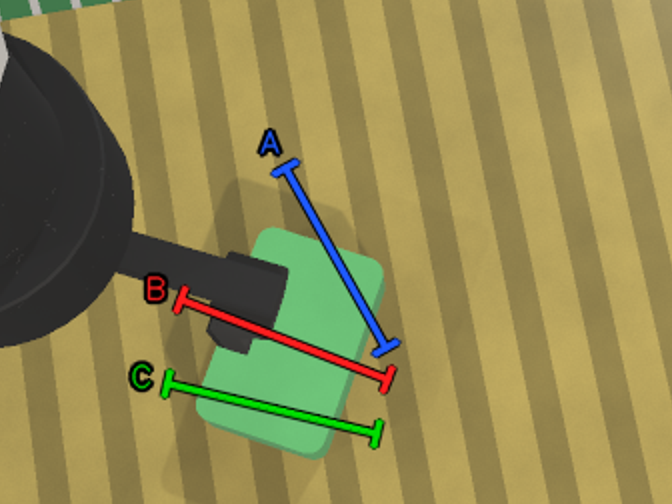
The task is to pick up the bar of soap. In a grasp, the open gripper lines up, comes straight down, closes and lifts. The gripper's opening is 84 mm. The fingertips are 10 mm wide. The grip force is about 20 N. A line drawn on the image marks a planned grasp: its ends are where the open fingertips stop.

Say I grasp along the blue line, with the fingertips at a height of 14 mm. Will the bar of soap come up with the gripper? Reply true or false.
false
